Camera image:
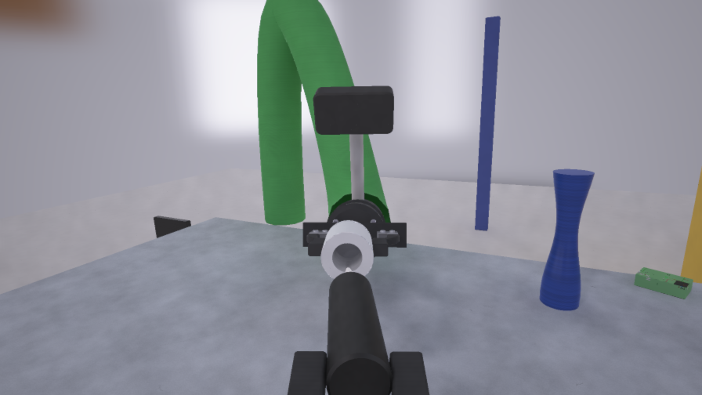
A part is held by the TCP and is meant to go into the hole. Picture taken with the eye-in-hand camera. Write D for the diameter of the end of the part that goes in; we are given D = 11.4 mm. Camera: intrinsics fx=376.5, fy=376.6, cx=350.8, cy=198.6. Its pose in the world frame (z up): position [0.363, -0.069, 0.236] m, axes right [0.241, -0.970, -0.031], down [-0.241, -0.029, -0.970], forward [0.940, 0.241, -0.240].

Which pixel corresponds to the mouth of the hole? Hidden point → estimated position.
[347, 257]
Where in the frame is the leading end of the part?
[348, 269]
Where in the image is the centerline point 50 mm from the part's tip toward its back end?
[352, 315]
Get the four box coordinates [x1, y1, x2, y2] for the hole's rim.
[332, 243, 362, 272]
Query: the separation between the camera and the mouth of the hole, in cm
23.0 cm
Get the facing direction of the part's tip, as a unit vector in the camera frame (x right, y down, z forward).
[-0.04, -0.18, 0.98]
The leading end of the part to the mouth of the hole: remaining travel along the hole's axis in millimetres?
27.8 mm
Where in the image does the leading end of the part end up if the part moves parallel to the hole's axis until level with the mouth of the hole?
[349, 253]
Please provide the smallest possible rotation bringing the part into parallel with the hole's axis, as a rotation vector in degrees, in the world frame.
[0, 1, -3]
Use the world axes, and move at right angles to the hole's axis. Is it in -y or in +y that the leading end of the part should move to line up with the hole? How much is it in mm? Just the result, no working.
+y, 1.3 mm
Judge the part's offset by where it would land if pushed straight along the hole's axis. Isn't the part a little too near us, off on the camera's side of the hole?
Yes
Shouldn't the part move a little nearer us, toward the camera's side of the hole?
No
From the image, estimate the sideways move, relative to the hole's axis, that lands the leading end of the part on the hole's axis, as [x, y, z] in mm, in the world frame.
[-0.5, 1.3, -2.7]
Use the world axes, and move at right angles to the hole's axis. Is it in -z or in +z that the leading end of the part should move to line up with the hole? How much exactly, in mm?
-z, 2.7 mm
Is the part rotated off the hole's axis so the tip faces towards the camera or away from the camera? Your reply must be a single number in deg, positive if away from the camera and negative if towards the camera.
-1
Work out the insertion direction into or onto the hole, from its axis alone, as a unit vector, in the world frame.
[0.97, 0.23, -0.08]
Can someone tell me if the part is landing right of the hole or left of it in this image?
It's landing right of it.
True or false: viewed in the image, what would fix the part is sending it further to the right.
False
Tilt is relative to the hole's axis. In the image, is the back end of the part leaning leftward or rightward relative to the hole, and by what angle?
Rightward, 4°
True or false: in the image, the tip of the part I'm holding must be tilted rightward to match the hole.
True
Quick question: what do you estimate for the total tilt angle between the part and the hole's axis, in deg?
4 degrees
